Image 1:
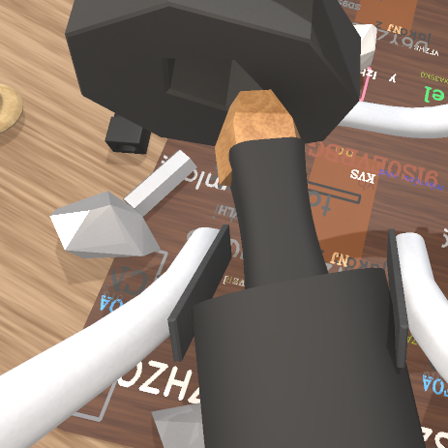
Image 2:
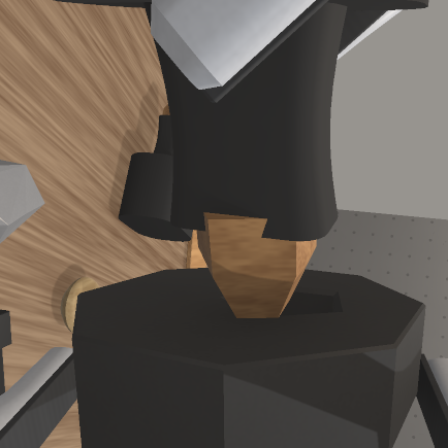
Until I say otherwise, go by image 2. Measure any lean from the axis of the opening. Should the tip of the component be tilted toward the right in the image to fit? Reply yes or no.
no
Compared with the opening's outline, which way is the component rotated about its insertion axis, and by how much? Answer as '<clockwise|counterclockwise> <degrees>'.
clockwise 15
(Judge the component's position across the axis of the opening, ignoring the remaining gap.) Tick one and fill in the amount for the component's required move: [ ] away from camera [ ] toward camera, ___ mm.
Away from camera, 9.1 mm
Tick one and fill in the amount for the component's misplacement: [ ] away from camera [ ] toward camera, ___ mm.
Toward camera, 9.1 mm
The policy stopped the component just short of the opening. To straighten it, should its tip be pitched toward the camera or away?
Its tip should be pitched toward the camera.
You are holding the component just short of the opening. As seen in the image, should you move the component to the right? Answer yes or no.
Yes
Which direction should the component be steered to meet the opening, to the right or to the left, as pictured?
It should be steered to the right.
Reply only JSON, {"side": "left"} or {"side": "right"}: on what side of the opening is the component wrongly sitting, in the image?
{"side": "left"}
